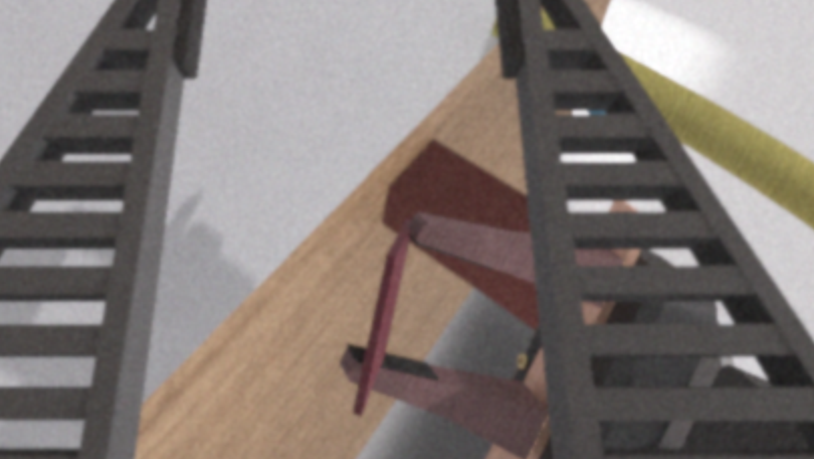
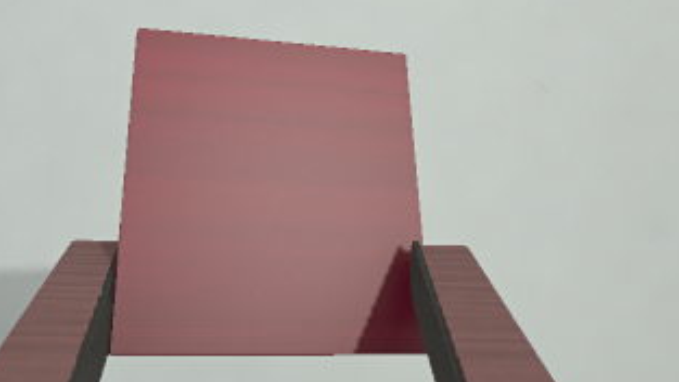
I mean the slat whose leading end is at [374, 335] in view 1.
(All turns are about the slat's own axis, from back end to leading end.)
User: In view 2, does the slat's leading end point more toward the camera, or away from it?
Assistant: Away

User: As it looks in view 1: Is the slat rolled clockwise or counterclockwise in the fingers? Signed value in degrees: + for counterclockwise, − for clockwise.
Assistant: 15
